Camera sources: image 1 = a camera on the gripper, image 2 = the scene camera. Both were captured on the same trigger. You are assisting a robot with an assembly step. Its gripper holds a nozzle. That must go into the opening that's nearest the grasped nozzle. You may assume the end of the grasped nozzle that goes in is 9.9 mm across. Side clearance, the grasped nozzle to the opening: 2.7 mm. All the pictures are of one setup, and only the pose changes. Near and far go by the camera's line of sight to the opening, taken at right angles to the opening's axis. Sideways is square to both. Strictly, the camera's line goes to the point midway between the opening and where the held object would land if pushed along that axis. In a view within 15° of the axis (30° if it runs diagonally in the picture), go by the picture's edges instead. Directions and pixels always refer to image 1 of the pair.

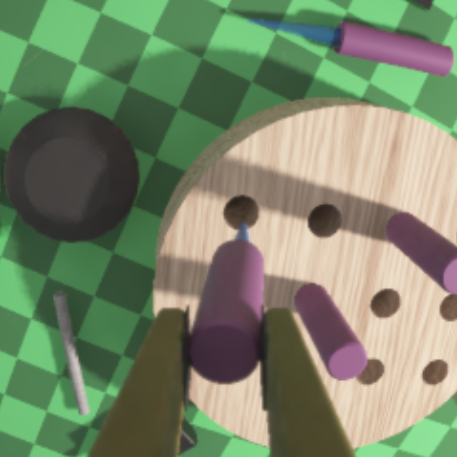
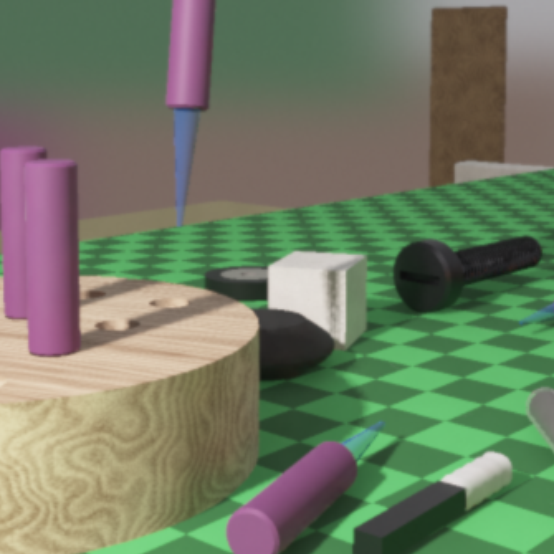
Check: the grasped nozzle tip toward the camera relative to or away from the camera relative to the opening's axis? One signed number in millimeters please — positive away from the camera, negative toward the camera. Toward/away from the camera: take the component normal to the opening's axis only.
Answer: -4
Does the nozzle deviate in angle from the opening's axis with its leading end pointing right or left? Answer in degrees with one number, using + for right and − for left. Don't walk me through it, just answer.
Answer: 9
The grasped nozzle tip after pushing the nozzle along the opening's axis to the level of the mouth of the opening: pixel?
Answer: (235, 206)

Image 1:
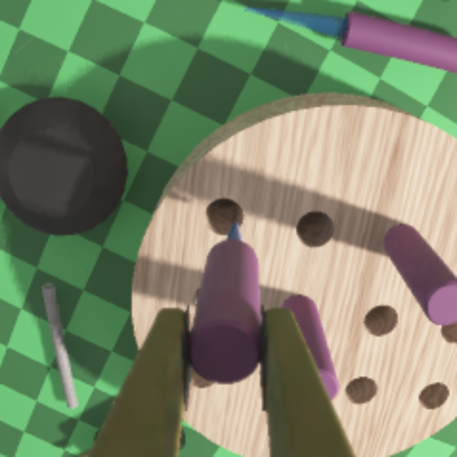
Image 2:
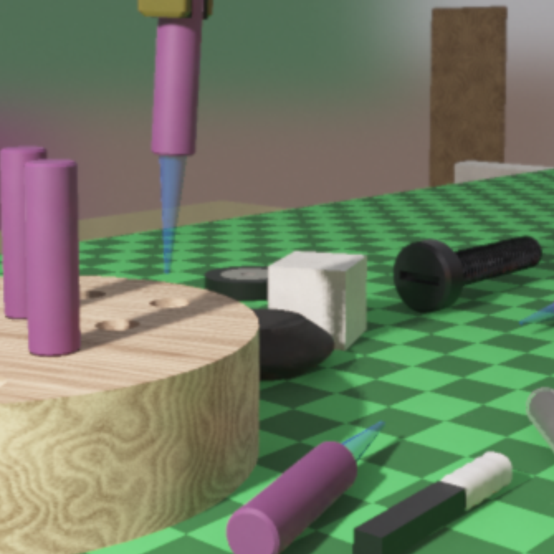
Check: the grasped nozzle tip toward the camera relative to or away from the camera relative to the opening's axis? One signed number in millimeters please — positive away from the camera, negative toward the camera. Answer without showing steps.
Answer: -1
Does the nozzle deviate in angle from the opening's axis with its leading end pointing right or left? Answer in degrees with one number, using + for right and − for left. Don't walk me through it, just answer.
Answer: 2
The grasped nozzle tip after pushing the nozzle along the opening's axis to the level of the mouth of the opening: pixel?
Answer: (235, 214)
